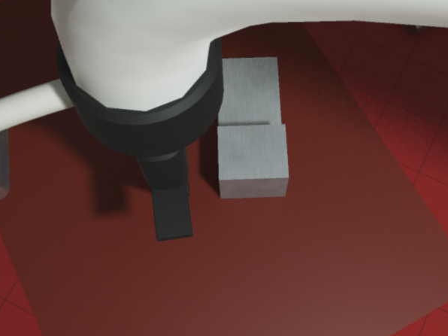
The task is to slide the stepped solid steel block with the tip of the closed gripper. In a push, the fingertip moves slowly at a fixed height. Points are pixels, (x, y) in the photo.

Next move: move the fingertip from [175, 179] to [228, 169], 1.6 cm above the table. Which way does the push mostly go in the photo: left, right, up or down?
right

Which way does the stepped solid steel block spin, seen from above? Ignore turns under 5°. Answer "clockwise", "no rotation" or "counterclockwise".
counterclockwise
